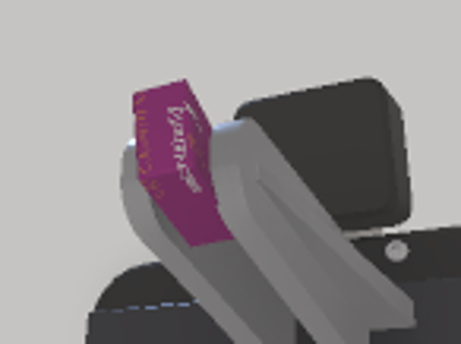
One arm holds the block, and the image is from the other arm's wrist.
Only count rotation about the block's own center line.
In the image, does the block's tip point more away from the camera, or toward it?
Toward
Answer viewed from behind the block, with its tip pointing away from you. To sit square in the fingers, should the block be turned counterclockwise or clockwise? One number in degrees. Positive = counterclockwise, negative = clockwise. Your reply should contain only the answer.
+7.0
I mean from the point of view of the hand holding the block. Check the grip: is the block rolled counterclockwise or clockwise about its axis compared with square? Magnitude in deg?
Clockwise, 7.0°
